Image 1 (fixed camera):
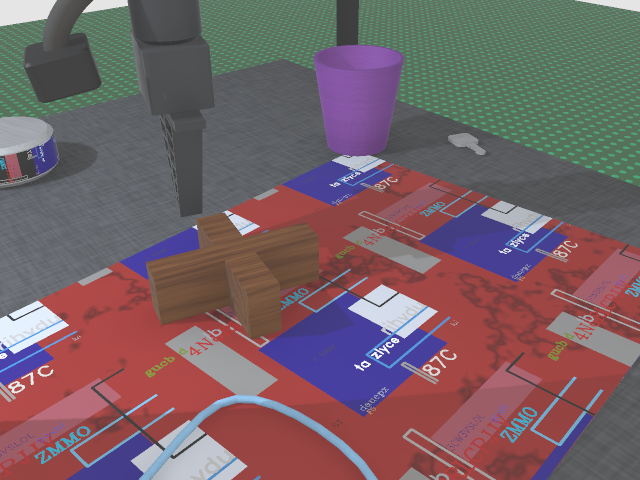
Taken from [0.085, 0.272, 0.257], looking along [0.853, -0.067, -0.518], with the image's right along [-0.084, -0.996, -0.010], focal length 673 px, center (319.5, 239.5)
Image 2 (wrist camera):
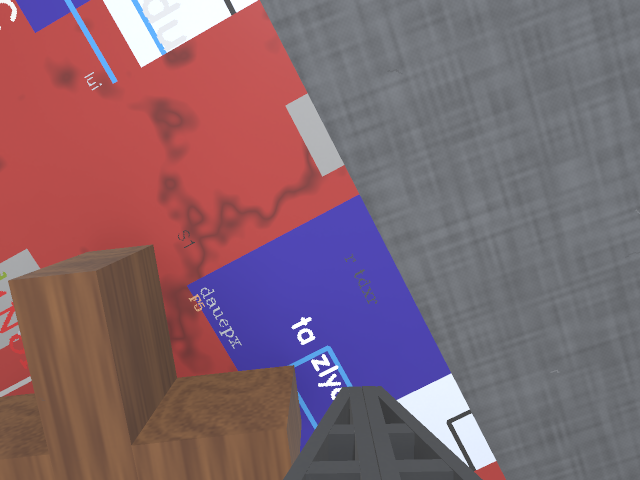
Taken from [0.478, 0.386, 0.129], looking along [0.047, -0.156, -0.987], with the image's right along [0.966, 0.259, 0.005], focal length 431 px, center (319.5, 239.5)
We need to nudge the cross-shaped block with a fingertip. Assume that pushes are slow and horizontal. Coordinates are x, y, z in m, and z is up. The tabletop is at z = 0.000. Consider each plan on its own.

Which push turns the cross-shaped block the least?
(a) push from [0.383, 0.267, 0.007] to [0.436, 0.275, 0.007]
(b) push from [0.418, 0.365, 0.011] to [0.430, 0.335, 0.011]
(b)

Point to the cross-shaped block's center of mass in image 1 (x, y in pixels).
[236, 271]

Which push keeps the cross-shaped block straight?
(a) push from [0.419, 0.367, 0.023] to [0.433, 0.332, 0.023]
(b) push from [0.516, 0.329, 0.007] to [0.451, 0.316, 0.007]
(a)

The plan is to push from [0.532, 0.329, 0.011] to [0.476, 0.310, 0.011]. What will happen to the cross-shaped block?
It slides along with almost no turn.
